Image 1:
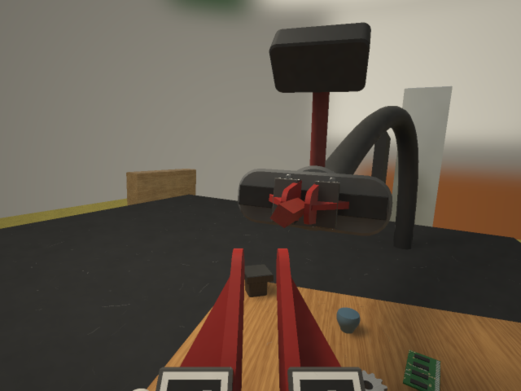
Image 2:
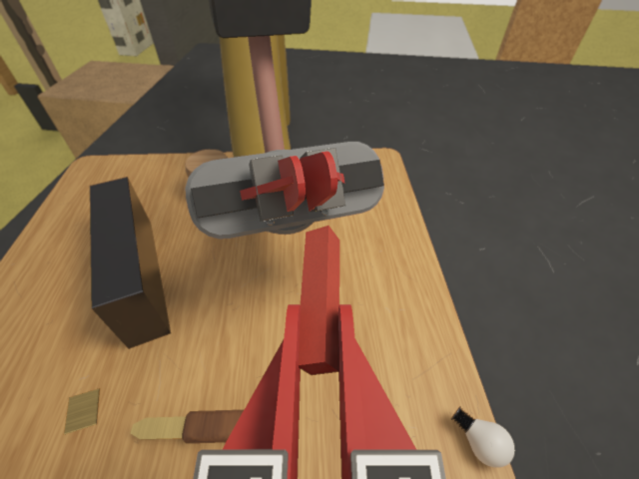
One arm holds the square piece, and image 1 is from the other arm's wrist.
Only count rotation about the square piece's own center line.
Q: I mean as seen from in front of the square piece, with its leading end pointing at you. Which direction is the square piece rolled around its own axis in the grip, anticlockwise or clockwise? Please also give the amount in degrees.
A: 27° clockwise

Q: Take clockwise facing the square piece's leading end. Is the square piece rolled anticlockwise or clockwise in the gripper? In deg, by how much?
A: 27° clockwise

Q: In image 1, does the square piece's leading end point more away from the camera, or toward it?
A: Toward

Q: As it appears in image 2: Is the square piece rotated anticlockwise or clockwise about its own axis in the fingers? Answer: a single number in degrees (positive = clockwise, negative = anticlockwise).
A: -27
